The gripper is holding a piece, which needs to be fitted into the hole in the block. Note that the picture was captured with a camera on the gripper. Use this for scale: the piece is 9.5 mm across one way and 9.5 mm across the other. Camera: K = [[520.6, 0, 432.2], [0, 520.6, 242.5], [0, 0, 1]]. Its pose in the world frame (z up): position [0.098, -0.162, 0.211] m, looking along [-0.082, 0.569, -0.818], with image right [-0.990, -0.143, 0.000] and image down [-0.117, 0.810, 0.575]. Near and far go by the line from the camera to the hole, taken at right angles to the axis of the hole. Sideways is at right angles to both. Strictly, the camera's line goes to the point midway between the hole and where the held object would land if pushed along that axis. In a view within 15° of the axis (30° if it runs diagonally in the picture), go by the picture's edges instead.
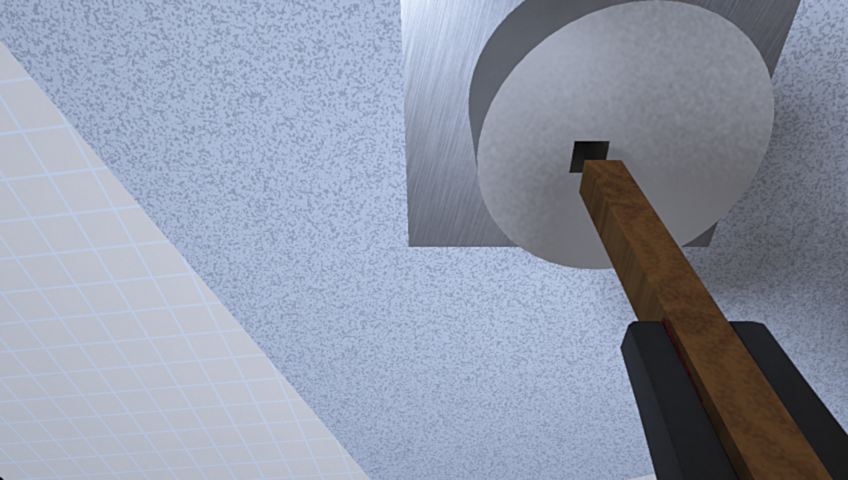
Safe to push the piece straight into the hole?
Yes. It's lined up and straight, so guide it straight in.
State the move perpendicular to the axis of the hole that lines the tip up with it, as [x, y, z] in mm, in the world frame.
[-0.1, 0.0, 0.0]
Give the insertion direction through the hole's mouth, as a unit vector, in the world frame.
[0.00, 0.00, -1.00]
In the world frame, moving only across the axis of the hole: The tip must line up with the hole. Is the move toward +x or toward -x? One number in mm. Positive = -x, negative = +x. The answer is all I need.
0.1
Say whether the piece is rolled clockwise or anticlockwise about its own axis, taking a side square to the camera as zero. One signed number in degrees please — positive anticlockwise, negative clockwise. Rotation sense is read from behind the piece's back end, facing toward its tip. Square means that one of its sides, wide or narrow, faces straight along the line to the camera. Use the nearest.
-34
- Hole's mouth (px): [589, 157]
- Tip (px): [599, 176]
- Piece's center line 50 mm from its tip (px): [669, 303]
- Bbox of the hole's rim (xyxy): [569, 141, 609, 172]
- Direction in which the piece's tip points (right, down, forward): [0.00, -0.57, 0.82]
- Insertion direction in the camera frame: [0.00, -0.57, 0.82]
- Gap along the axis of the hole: 11.5 mm
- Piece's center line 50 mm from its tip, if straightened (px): [670, 303]
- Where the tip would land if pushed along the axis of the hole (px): [589, 157]
